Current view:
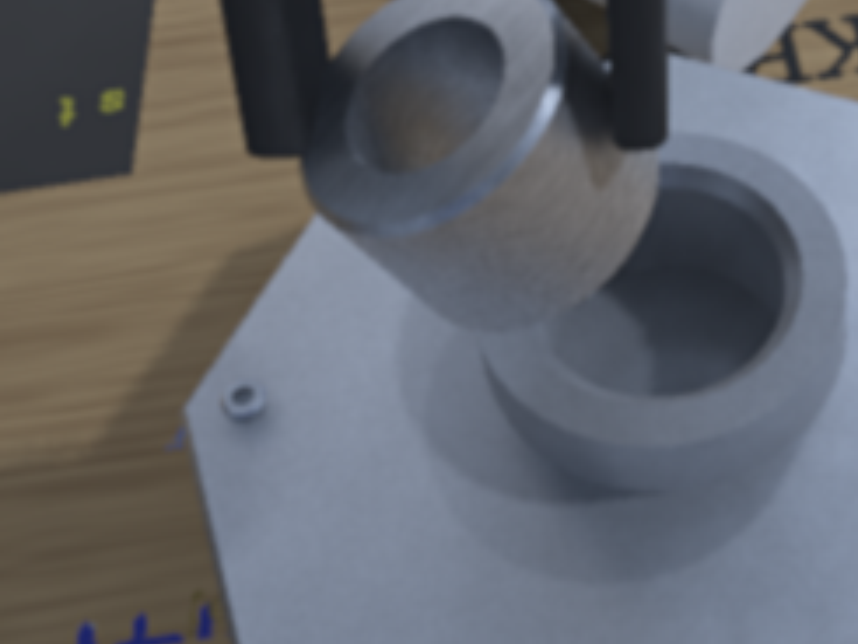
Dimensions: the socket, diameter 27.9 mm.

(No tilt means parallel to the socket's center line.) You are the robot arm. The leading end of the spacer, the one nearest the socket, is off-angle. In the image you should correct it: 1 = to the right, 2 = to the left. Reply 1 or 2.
2
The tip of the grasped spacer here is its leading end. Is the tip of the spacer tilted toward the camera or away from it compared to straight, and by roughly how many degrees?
Away from the camera, 2°
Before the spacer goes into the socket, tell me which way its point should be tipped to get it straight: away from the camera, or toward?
Toward
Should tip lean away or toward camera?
toward
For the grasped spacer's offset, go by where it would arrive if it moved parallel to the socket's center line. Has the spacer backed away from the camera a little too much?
No
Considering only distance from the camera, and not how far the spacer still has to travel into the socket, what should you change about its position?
Move it farther from the camera
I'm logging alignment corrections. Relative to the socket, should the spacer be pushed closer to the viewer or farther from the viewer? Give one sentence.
It should be pushed farther from the viewer.
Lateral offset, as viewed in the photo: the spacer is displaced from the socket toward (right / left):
Left
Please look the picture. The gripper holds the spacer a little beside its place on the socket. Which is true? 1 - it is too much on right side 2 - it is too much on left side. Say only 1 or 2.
2
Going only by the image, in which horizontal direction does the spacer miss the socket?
Leftward
